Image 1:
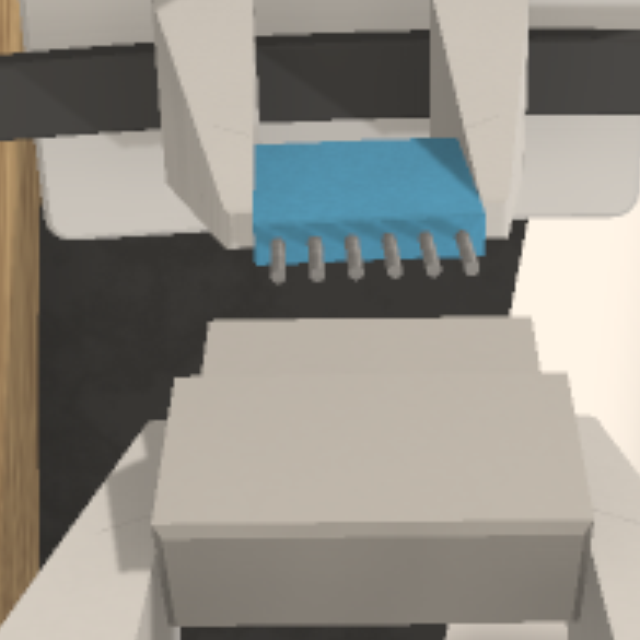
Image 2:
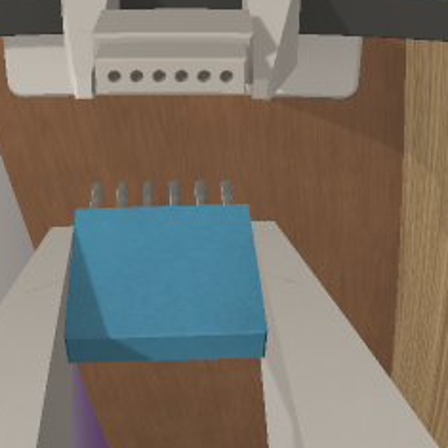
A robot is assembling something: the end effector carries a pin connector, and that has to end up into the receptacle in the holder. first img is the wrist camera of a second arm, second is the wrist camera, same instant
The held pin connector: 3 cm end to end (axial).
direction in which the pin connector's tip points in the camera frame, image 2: [-0.03, -0.70, 0.71]
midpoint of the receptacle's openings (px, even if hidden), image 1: (370, 348)
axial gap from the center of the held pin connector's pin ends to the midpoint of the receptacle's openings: 21.6 mm
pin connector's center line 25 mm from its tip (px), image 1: (359, 174)
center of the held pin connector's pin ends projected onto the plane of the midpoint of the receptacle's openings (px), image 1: (378, 426)
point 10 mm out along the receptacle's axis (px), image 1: (369, 274)
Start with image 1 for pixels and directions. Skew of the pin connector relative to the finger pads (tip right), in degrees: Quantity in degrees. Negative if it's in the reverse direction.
0
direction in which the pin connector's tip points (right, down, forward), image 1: [0.07, 0.58, -0.81]
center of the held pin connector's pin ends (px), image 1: (375, 272)
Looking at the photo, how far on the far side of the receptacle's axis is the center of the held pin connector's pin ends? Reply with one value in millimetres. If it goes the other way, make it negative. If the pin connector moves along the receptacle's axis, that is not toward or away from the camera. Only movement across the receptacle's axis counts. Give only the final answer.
7.6
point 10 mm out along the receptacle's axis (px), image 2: (167, 101)
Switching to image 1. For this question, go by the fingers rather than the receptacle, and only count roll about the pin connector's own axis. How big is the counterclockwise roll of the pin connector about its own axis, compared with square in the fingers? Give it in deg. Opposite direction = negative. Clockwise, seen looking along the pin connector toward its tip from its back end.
0
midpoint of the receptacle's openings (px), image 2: (170, 77)
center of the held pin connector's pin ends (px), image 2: (161, 184)
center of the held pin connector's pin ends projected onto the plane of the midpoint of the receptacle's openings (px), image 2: (168, 120)
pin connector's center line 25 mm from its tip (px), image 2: (165, 317)
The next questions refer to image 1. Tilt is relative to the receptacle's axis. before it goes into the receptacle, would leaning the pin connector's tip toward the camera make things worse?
yes
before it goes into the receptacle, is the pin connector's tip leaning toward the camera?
yes
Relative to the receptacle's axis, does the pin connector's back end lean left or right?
left
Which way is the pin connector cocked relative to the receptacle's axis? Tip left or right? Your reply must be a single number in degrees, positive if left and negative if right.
-4
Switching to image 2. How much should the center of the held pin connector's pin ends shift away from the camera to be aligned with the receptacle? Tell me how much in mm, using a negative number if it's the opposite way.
-7.6
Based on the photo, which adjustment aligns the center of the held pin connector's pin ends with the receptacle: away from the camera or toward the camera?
toward
